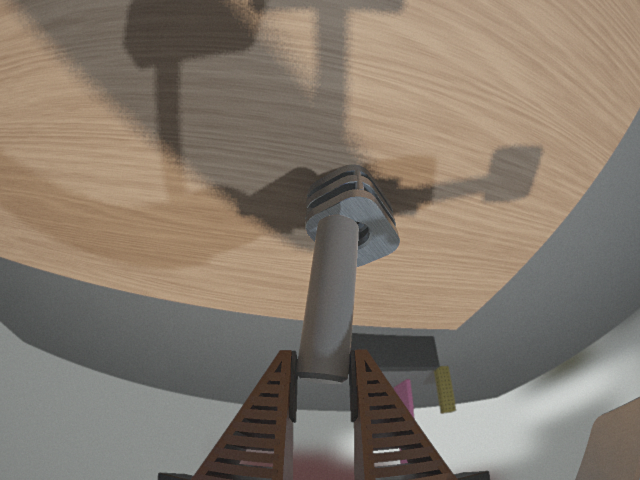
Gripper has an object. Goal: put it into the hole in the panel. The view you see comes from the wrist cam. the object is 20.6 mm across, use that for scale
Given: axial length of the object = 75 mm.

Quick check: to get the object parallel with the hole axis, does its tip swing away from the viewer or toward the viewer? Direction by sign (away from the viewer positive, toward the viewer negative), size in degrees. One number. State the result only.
9

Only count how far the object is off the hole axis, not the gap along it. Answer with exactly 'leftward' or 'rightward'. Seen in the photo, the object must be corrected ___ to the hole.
rightward

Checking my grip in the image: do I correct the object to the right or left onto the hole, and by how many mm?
Right, 6.4 mm

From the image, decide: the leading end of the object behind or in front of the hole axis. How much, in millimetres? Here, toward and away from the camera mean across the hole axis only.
in front, 27.9 mm

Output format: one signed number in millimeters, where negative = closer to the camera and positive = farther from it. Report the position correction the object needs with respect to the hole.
27.9

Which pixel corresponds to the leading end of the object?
(338, 224)

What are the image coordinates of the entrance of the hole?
(351, 236)

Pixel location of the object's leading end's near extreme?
(336, 214)

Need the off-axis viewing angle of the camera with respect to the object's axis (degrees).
54°

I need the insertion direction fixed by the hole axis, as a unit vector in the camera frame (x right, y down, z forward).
[0.00, -0.73, 0.68]

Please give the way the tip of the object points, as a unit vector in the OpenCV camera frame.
[0.12, -0.84, 0.54]

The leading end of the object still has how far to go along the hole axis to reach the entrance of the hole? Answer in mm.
17.3 mm

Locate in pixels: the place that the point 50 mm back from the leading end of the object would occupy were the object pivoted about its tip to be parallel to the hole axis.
(343, 313)

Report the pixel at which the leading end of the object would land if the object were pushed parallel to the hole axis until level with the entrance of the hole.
(336, 202)
